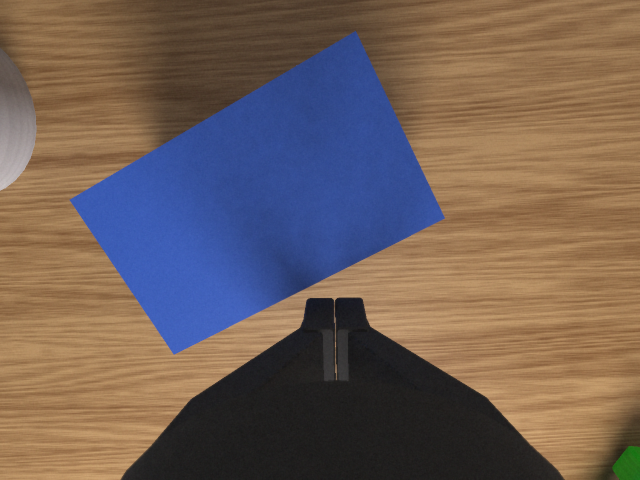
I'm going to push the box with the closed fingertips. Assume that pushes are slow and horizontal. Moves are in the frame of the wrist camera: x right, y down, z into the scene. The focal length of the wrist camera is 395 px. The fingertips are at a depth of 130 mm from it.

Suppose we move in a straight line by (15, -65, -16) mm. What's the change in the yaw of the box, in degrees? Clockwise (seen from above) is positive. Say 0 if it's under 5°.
-36
